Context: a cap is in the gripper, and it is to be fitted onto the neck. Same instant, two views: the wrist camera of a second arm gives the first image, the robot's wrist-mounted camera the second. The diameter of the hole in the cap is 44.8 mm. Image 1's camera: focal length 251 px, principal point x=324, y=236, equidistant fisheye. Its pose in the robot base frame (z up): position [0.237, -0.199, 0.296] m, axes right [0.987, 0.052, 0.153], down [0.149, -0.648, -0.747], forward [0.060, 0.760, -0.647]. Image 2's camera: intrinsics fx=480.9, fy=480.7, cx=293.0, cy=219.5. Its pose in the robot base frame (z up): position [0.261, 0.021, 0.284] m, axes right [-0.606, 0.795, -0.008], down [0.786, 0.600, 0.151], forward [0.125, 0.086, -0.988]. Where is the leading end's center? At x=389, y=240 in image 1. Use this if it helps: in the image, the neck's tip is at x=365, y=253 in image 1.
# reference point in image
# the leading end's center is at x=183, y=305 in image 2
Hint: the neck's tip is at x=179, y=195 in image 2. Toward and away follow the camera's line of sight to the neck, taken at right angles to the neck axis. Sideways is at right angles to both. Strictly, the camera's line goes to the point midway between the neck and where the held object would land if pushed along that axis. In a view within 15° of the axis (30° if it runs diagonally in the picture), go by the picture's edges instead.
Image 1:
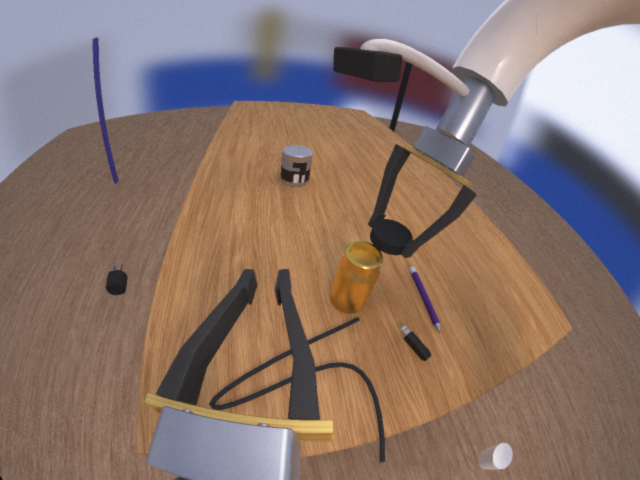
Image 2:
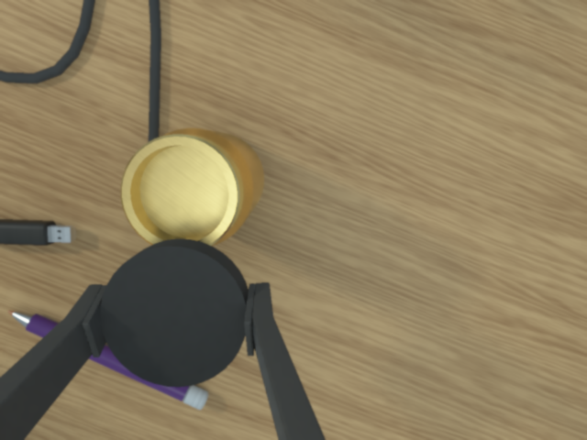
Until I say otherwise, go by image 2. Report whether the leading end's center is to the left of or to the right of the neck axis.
right

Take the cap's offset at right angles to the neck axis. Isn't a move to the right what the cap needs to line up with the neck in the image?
No

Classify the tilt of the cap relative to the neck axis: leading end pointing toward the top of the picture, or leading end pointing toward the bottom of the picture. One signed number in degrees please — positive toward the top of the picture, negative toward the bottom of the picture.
0.0

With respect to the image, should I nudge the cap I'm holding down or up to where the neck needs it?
up

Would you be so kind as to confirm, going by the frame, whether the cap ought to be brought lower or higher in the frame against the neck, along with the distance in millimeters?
Higher, 40 mm
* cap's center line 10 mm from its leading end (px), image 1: x=392, y=234
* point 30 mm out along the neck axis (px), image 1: x=372, y=233
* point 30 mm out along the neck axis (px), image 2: x=155, y=205
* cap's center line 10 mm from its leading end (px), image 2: x=176, y=314
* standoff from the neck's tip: 4 mm
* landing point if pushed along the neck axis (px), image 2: x=185, y=302
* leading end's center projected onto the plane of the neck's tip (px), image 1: x=388, y=242

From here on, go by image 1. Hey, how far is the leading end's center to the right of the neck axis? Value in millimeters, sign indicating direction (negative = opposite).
21

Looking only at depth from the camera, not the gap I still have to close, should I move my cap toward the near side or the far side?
Toward the near side.

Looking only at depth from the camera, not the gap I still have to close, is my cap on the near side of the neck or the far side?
It's on the far side.
